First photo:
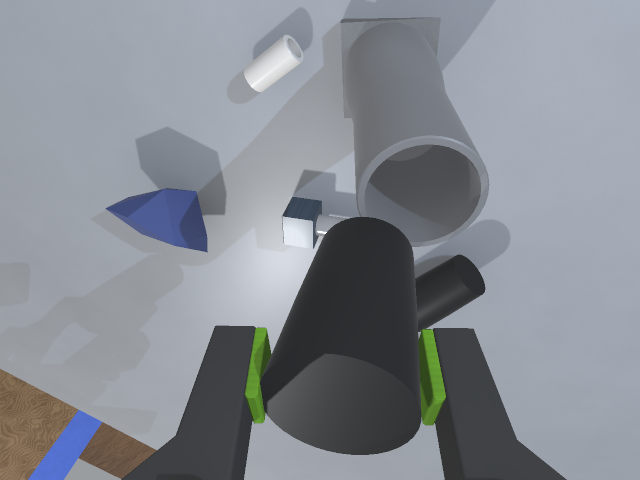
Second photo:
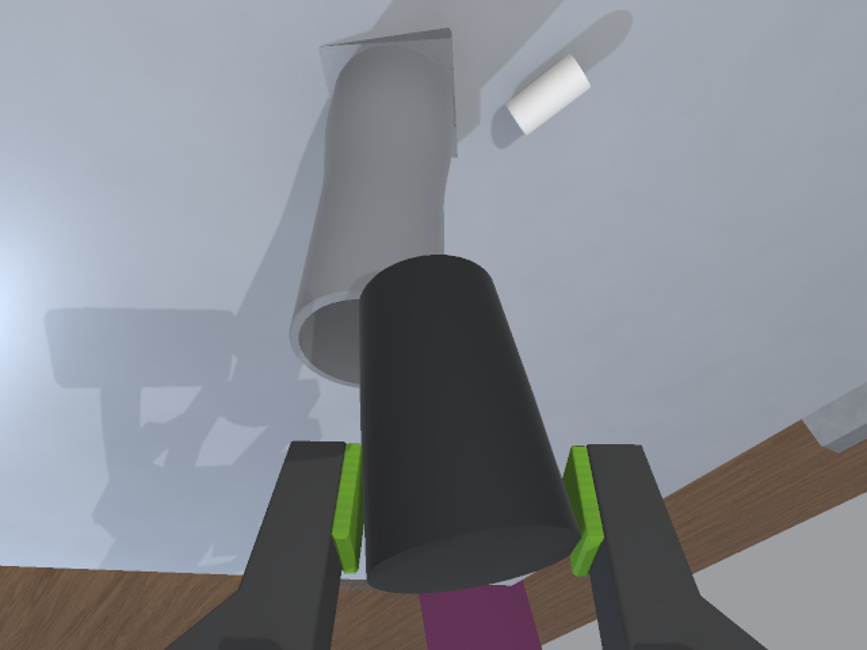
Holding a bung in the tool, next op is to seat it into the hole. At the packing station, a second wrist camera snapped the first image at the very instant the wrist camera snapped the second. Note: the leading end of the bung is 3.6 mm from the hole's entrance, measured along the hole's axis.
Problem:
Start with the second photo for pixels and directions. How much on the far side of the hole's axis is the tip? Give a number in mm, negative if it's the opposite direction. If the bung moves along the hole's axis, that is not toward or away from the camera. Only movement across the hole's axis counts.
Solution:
-18.1
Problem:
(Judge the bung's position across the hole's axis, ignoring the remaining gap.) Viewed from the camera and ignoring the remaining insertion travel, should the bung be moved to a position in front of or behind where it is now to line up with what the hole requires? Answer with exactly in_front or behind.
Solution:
behind
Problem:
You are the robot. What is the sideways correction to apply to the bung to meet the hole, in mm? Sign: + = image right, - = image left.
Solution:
-11.1 mm
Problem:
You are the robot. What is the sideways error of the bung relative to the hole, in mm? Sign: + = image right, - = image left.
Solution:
+11.1 mm
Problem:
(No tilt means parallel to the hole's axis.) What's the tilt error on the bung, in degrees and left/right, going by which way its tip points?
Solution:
9° left
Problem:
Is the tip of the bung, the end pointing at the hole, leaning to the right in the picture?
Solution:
No
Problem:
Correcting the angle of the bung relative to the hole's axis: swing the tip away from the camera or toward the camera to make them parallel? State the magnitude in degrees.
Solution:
away, 3°
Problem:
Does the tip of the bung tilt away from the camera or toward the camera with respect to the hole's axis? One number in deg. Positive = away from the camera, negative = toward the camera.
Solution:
-3
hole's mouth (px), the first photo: (421, 197)
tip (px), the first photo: (365, 257)
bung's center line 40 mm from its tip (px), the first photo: (342, 382)
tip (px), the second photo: (427, 303)
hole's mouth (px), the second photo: (367, 346)
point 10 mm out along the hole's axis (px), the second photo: (363, 385)
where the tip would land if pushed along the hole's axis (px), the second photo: (428, 289)
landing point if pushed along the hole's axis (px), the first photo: (365, 248)
